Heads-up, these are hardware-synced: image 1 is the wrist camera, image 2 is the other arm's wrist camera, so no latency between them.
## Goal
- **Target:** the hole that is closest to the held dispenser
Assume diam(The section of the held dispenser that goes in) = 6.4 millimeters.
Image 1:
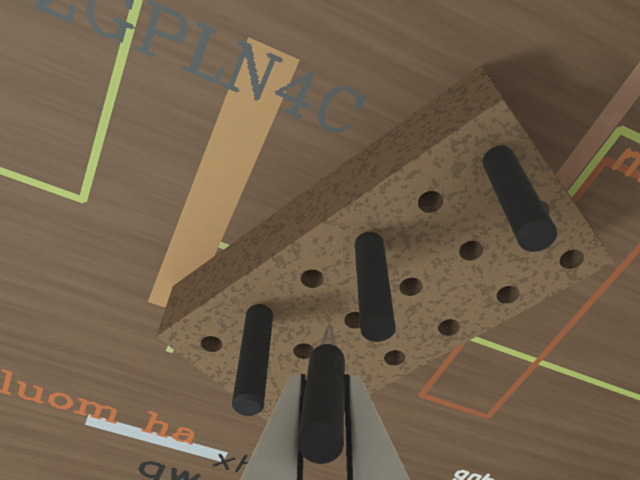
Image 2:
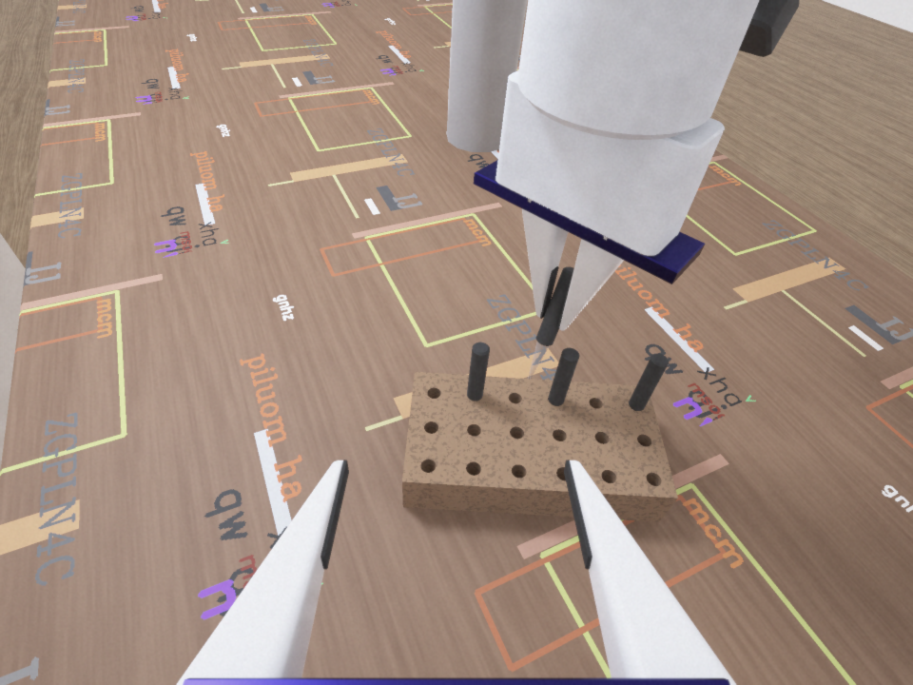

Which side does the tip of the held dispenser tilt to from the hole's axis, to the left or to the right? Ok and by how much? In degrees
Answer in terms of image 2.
Left, 7 degrees
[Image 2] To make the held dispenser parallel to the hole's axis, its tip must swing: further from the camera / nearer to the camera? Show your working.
Tip at x=529, y=378
50 mm back along its center line: x=564, y=291
If it were straight, that would be at x=547, y=307
The difference has a component of 24.6 px further from the camera
At about 1.47 px/mm, that's 24.6 / 1.47 = 16.7 mm
Its rear end leans asin(16.7 / 50) = 20° that way, so its tip points nearer to the camera
Answer: Further
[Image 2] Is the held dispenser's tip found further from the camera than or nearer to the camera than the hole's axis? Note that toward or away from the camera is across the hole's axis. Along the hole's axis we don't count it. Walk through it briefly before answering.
Image 2: tip at x=529, y=378, hole at x=515, y=398
Image 1: tip at x=329, y=326, hole at x=312, y=278
Let g be the gap along the axis, d the offset away from image 2's camera, and s the offset to the right in image 2
s ≈ 4.7 mm
In image 2 it looks 11.3 mm out along the axis: 0.61 g + 0.79 d - 0.01 s = 11.3
In image 1 it looks 13.2 mm out along the axis: 0.61 g - 0.7 d - 0.37 s = 13.2
Solving: g = 21.7 mm, d = -2.4 mm
Answer: Nearer
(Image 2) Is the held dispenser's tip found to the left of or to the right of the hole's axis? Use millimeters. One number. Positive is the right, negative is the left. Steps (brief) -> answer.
Tip at x=529, y=378, hole at x=515, y=398
Gap along the axis ≈ 21.6 mm
Pushed straight in, it lands at x=522, y=403
Its miss has a component of 8.8 px to the right
Scale that way ≈ 1.87 px/mm
Offset = 8.8 / 1.87 = 4.7 mm
Answer: +4.7
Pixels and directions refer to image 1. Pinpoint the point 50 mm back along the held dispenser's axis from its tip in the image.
x=322, y=416
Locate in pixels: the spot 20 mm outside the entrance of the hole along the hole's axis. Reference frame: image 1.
x=311, y=322
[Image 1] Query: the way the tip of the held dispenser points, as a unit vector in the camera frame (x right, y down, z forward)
[0.04, -0.23, 0.97]
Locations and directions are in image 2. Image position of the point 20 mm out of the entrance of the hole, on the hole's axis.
x=520, y=374
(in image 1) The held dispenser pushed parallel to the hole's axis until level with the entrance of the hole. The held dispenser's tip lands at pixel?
x=329, y=279
